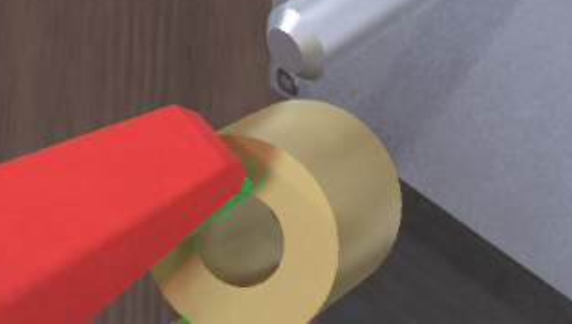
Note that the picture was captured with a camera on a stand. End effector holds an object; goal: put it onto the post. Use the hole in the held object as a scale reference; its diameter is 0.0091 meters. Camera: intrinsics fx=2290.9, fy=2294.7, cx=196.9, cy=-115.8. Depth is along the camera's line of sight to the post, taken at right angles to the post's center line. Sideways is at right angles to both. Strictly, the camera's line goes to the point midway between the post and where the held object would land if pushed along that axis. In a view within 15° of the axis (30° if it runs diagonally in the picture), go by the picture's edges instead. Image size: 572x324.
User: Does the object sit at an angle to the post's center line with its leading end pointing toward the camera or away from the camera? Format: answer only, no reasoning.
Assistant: away
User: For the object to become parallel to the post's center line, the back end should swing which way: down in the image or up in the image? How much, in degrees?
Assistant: down, 2 deg
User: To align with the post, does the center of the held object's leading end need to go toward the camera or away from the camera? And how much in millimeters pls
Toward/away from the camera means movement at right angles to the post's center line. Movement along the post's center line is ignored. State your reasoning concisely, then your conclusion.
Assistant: Leading end at [309, 195], post at [284, 51]
Gap along the axis ≈ 10.1 mm
Pushed straight on, it lands at [378, 148]
Its miss has a component of 24.0 px toward the camera
Scale that way ≈ 5.22 px/mm
Offset = 24.0 / 5.22 = 4.6 mm
So: away, 4.6 mm
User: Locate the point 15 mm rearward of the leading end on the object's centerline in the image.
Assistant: [253, 230]
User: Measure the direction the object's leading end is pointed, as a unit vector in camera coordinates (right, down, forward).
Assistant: [0.39, -0.09, 0.91]
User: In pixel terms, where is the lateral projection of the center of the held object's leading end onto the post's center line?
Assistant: [215, 95]
